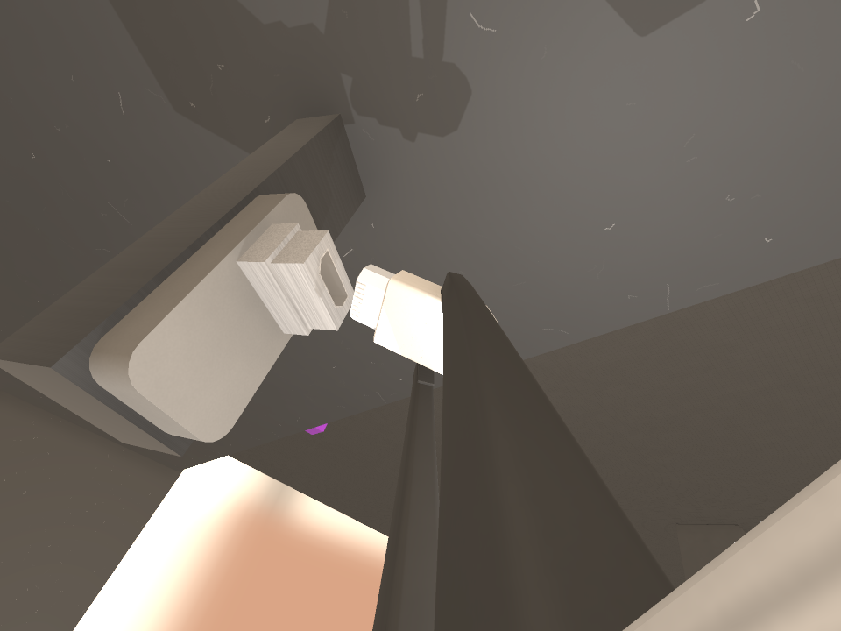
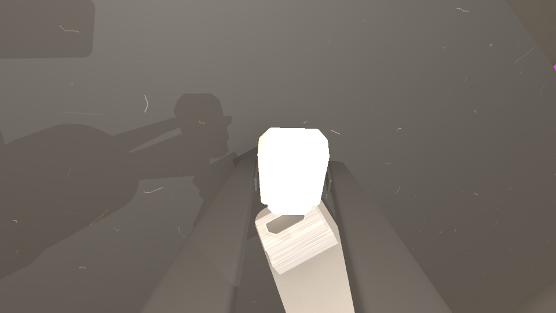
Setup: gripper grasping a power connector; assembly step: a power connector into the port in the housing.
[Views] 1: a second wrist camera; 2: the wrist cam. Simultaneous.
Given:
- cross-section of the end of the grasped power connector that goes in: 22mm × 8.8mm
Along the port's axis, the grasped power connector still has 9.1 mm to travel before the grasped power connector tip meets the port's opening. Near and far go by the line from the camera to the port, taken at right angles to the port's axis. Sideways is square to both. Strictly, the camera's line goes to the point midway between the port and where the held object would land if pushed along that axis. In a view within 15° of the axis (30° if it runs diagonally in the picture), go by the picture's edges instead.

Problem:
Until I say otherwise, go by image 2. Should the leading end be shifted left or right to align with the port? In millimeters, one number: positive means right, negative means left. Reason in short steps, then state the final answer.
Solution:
Leading end at (289, 207), port at (286, 220)
Gap along the axis ≈ 9.1 mm
Pushed straight in, it lands at (295, 216)
Its miss has a component of 9.0 px right
Scale that way ≈ 1.92 px/mm
Offset = 9.0 / 1.92 = 4.7 mm
So: -4.7
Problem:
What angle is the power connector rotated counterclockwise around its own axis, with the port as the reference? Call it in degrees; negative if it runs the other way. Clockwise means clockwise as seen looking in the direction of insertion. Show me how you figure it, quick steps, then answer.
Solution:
Across its leading end, its midline runs from (267, 206) to (311, 207)
Matched to the port, that would run from (268, 214) to (309, 200)
So it's rolled about 22° clockwise
So: -22
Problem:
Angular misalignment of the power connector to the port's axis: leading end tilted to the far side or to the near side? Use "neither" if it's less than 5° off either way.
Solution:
far side
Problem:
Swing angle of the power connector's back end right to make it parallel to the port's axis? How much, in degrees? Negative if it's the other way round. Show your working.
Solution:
Leading end at (289, 207)
50 mm back along its center line: (293, 138)
If it were straight, that would be at (248, 138)
The difference has a component of 37.6 px right
At about 2.59 px/mm, that's 37.6 / 2.59 = 14.5 mm
Its back end leans asin(14.5 / 50) = 17° that way, so its leading end points left
So: -17
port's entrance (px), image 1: (333, 282)
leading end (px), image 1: (358, 293)
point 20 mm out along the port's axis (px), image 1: (382, 283)
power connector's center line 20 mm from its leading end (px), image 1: (406, 314)
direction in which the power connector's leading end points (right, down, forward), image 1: [-0.90, -0.40, 0.20]
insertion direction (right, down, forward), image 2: [0.35, 0.65, 0.67]
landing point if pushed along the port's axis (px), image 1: (337, 292)
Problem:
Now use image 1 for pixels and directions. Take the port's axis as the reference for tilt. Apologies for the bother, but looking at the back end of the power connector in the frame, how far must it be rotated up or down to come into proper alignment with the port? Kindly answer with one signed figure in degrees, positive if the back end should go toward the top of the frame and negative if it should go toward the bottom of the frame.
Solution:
+21°
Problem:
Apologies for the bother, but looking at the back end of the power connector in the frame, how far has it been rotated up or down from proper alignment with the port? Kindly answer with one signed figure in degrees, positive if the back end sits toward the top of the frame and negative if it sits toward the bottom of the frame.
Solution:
-21°
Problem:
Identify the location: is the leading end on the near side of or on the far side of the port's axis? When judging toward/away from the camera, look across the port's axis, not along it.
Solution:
far side
